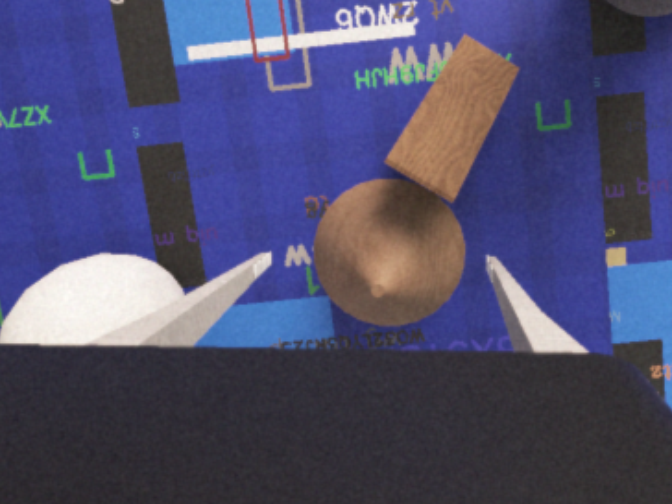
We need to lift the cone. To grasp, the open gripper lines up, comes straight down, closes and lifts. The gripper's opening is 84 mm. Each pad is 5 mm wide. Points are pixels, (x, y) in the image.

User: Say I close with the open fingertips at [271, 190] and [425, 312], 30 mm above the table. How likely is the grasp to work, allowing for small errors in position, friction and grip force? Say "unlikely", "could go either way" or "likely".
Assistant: could go either way
